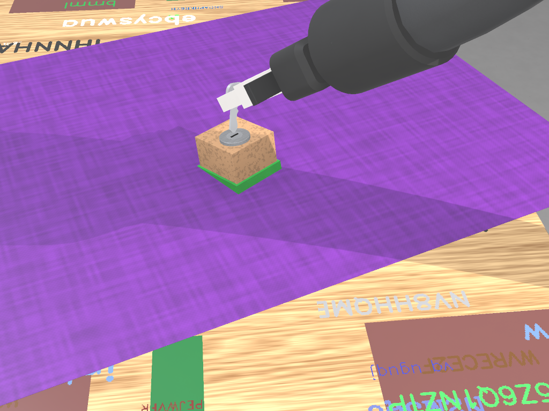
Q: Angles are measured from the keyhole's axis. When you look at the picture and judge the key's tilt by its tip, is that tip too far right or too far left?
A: The tip is too far left.
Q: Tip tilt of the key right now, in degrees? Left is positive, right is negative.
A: +12°
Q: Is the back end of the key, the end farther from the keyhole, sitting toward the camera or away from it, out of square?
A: Away from it
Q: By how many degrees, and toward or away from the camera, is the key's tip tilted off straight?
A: 9 degrees, toward the camera.
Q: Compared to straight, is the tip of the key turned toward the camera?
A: Yes
